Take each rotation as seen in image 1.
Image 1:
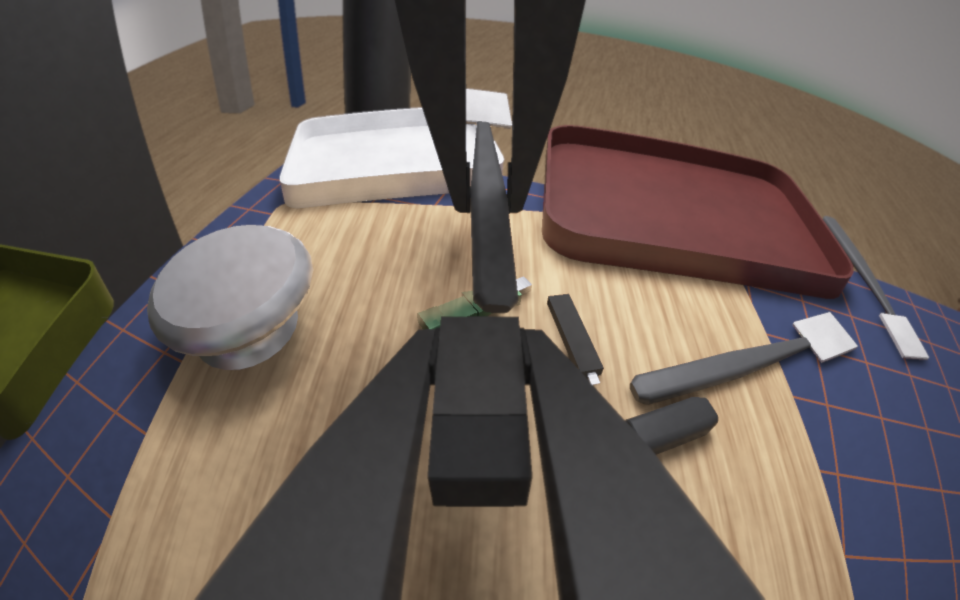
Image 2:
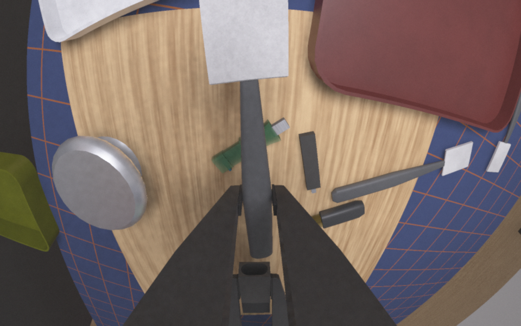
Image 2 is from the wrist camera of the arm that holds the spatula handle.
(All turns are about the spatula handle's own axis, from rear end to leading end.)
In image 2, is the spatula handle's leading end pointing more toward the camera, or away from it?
away

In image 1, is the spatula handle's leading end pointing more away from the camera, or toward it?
toward

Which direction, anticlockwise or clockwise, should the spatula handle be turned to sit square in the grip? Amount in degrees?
anticlockwise, 9.0°

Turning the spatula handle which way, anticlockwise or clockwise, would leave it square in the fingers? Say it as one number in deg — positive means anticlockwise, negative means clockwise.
9.0
